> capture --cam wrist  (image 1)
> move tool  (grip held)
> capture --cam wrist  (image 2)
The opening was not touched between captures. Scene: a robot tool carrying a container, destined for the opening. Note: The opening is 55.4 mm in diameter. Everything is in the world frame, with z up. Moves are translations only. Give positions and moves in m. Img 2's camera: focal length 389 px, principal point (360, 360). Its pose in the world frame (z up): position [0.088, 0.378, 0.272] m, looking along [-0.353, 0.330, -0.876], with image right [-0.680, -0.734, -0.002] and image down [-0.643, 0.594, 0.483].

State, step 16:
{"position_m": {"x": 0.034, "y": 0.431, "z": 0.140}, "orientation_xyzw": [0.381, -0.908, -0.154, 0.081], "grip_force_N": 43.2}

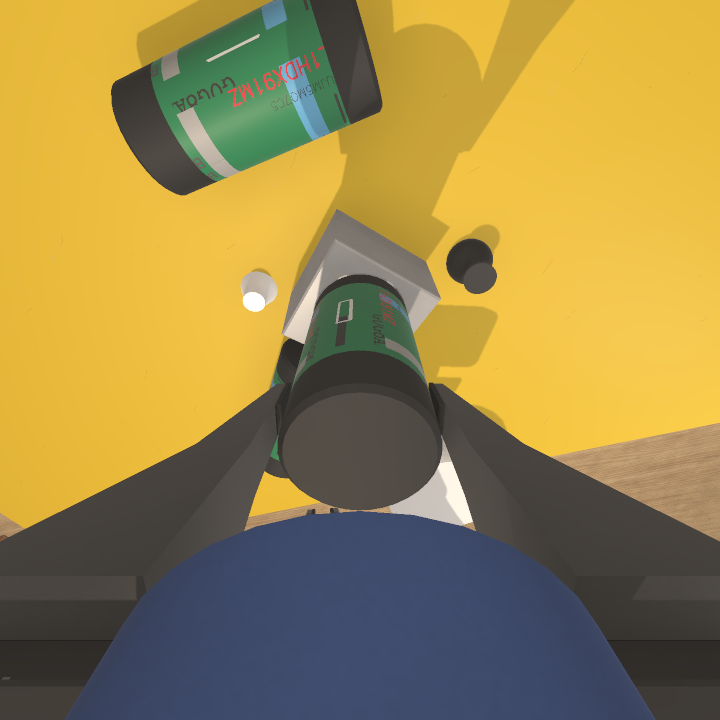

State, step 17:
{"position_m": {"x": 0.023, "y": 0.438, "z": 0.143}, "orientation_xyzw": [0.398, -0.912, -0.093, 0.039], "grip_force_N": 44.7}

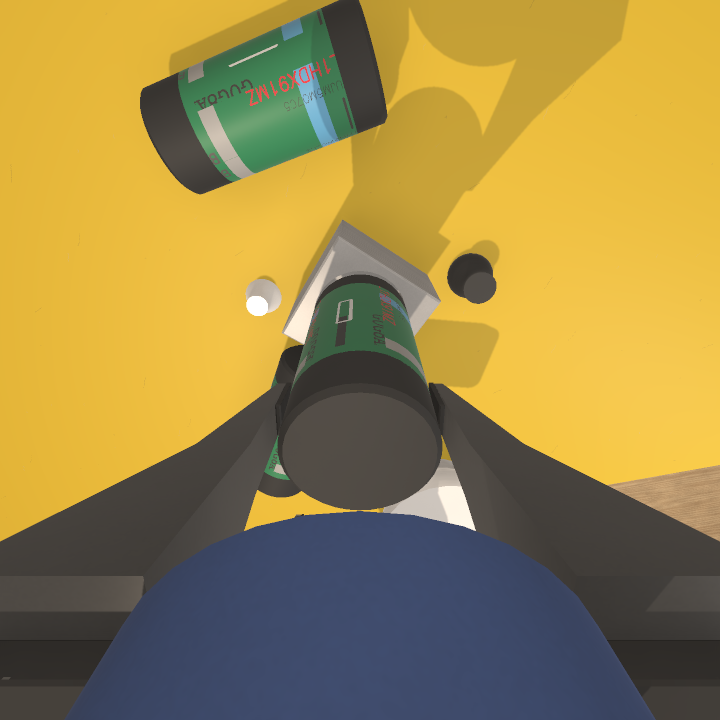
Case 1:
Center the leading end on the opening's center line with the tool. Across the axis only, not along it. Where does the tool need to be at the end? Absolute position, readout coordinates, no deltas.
{"x": 0.022, "y": 0.439, "z": 0.143}
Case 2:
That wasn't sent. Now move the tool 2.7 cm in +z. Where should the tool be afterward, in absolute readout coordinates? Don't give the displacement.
{"x": 0.023, "y": 0.438, "z": 0.170}
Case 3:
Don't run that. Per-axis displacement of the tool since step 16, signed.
{"x": -0.011, "y": 0.007, "z": 0.003}
